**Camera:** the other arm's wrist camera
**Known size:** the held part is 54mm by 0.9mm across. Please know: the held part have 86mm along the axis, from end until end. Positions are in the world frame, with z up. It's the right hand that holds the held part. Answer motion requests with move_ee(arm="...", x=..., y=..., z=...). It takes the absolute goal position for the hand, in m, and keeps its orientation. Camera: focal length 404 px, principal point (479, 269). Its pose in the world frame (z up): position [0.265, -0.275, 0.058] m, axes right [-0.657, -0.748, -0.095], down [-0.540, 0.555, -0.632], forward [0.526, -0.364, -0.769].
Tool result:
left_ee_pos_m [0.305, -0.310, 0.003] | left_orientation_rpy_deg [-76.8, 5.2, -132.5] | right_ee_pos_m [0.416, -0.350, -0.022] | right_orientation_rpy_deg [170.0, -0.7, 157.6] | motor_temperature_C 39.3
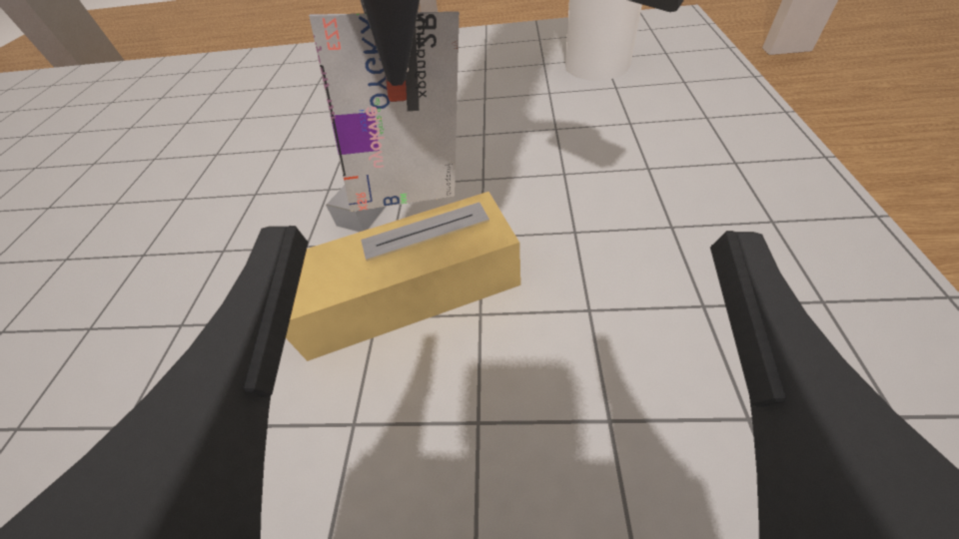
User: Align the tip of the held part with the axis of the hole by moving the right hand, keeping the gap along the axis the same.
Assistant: move_ee(arm="right", x=0.408, y=-0.354, z=-0.022)
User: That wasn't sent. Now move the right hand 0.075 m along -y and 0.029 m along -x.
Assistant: move_ee(arm="right", x=0.387, y=-0.425, z=-0.022)
